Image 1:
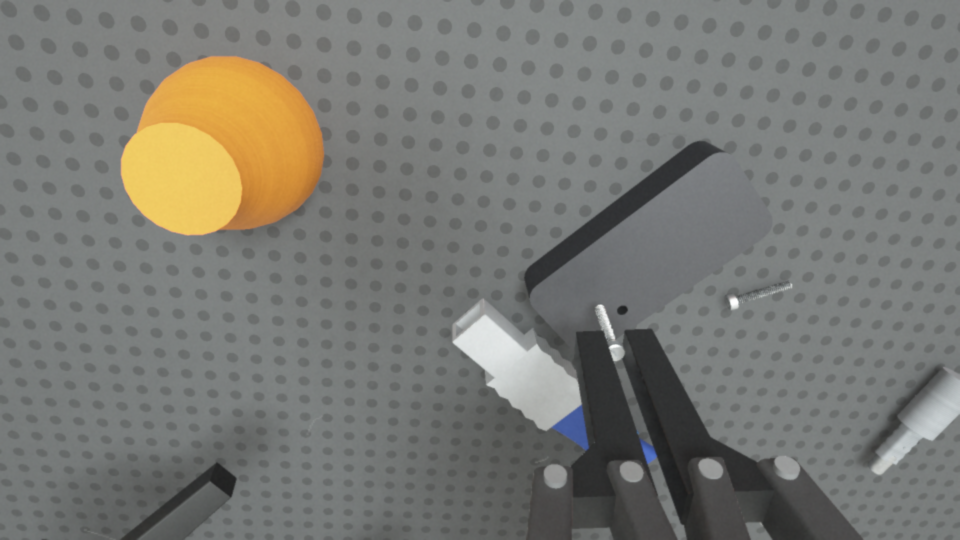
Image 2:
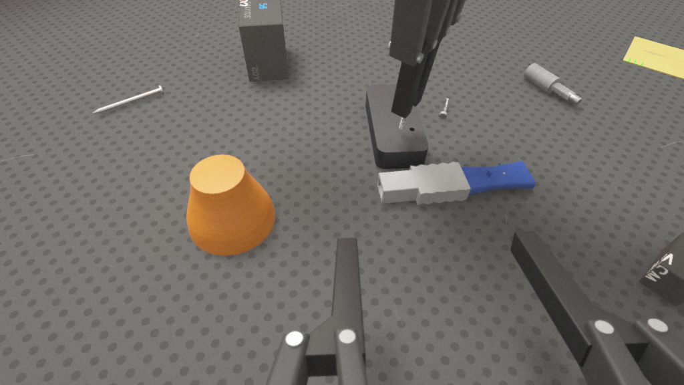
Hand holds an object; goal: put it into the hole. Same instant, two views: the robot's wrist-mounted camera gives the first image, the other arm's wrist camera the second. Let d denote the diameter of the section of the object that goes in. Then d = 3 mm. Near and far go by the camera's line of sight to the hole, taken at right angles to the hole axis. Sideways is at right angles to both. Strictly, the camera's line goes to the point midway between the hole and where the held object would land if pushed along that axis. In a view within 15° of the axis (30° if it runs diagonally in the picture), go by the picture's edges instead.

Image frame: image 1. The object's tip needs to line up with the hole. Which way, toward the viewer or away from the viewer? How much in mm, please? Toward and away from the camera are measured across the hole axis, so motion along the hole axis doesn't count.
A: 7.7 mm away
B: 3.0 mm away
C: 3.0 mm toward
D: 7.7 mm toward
A
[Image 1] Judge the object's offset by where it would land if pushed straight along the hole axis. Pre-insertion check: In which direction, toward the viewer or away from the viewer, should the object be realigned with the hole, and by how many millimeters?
Away from the viewer, 7.7 mm
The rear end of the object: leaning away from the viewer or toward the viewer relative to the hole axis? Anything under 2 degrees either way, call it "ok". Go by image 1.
away
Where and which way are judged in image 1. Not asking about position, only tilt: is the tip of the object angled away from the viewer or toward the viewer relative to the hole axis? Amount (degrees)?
toward, 4 degrees
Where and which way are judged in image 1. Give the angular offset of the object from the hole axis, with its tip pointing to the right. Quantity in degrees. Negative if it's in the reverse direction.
4
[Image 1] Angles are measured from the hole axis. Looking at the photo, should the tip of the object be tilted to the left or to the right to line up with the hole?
To the left.
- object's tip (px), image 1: (599, 308)
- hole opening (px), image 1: (622, 310)
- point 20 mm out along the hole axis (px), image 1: (641, 344)
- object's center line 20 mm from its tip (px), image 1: (613, 350)
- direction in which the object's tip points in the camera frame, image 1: [-0.01, -0.52, 0.85]
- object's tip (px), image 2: (401, 127)
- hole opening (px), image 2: (412, 129)
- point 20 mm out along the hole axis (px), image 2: (416, 104)
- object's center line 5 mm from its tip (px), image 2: (402, 122)
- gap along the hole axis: 5.4 mm
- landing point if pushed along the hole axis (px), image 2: (400, 134)
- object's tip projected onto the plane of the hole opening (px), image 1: (595, 300)
